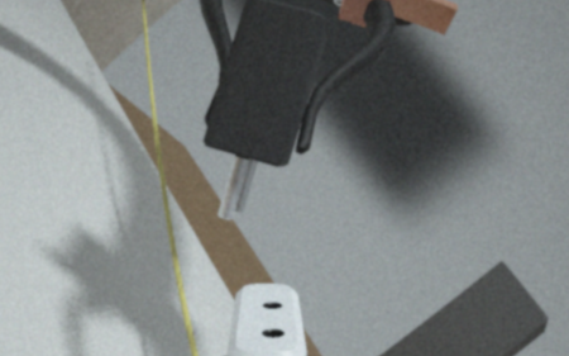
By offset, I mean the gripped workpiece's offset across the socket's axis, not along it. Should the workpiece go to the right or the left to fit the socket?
It should go to the right.

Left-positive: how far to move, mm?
-11 mm

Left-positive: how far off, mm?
11 mm

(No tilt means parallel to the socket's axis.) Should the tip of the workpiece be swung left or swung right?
It should be swung right.

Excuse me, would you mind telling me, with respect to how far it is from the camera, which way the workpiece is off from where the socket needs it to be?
Too far from the camera

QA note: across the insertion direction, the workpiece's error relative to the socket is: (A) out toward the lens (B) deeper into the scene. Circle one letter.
B

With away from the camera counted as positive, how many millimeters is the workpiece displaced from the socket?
29 mm

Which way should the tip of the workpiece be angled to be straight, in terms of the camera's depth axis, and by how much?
Away from the camera, 3°

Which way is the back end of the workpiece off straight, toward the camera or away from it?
Away from the camera, by 3°.
